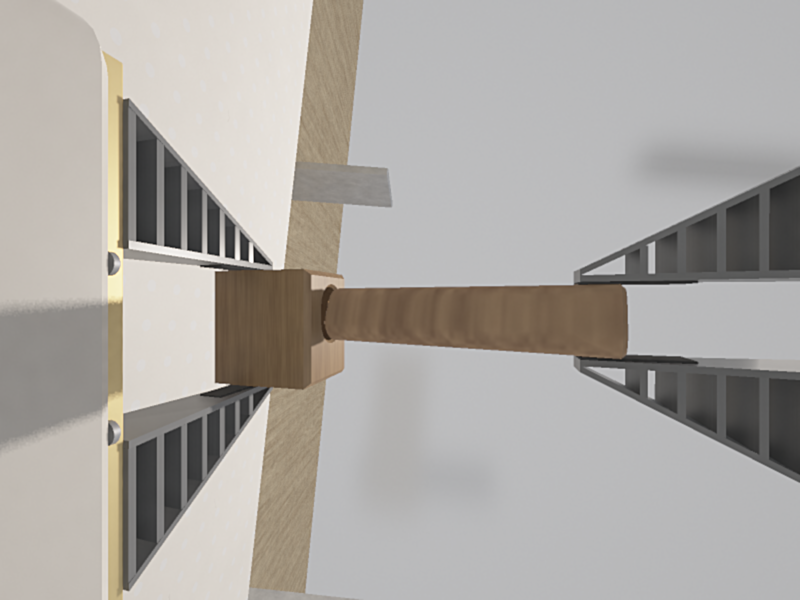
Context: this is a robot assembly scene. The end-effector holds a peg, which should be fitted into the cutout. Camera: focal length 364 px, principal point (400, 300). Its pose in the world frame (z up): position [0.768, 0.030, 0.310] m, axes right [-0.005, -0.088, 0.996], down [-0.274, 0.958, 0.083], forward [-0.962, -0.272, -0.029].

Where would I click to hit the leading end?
(336, 313)
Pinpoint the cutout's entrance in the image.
(331, 313)
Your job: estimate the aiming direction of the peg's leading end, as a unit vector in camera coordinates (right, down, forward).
[-0.89, 0.00, 0.46]
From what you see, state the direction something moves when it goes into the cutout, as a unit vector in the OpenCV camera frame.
[-0.97, 0.00, 0.26]
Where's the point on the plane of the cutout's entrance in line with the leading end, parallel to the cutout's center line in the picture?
(328, 313)
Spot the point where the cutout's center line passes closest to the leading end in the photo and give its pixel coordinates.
(339, 313)
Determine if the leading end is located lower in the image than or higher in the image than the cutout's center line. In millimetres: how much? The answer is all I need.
0.1 mm lower
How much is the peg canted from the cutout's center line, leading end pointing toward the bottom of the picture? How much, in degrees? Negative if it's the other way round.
-1
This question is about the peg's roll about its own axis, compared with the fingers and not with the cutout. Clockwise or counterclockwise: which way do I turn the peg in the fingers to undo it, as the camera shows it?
counterclockwise
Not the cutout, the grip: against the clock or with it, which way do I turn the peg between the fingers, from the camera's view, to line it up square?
against
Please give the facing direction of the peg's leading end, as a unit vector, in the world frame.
[-0.43, -0.05, -0.90]
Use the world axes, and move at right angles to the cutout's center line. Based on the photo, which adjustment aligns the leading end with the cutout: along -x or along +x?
-x
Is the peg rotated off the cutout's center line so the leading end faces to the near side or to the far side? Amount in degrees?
12 degrees to the far side
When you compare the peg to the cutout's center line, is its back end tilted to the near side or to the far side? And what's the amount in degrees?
12 degrees to the near side
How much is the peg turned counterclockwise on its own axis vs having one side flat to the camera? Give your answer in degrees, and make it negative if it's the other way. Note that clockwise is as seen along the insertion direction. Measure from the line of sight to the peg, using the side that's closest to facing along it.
-13
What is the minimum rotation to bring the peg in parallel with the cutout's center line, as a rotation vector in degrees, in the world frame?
[3, -11, -1]
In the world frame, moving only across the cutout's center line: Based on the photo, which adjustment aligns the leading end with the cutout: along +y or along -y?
-y
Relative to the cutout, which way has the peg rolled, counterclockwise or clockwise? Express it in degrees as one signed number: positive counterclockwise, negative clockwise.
-16
